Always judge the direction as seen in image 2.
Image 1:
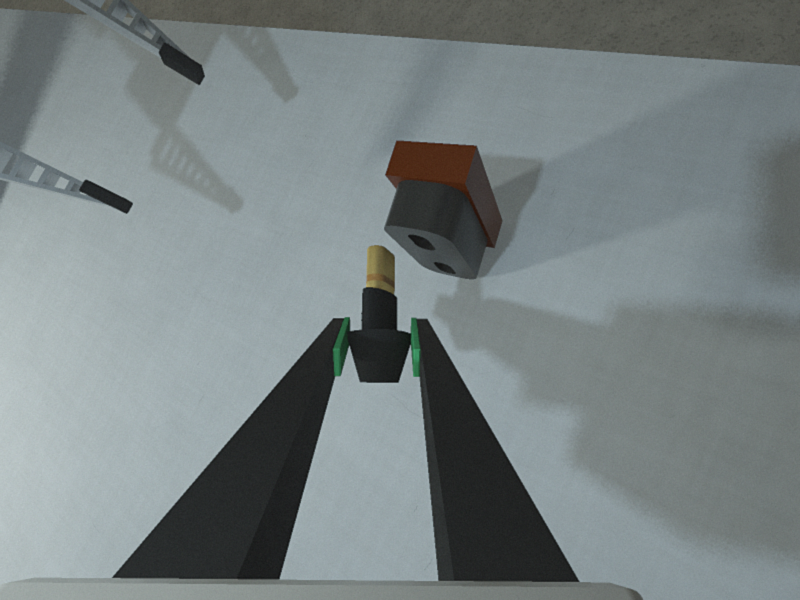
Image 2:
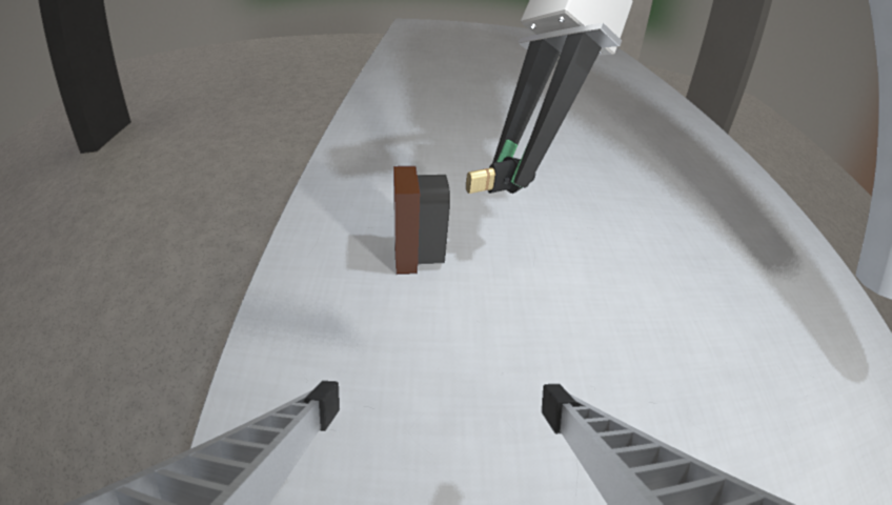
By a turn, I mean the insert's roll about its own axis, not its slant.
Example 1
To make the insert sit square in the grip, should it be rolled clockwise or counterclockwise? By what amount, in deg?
22° counterclockwise
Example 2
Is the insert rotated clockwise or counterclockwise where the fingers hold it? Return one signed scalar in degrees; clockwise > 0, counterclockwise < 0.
22
